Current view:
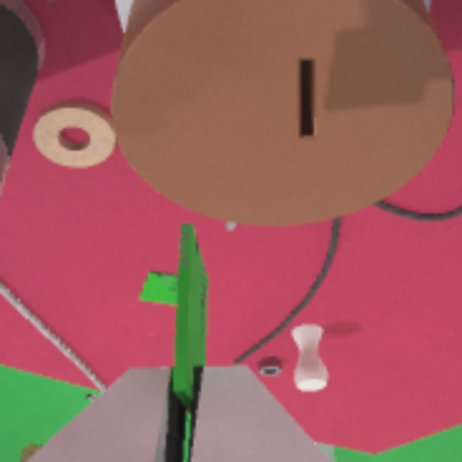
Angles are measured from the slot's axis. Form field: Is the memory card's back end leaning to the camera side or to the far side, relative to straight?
The back end leans 7° to the far side.
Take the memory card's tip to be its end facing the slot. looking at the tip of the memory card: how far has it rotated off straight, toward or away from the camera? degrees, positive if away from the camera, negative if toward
-7°
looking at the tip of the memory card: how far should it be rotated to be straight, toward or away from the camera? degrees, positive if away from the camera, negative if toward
+7°
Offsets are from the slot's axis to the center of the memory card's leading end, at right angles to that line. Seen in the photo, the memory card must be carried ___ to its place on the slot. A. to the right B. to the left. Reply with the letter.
A
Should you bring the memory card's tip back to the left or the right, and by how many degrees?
The left, 2°
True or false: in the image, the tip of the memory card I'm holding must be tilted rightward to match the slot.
False
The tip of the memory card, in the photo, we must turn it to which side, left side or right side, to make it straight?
left
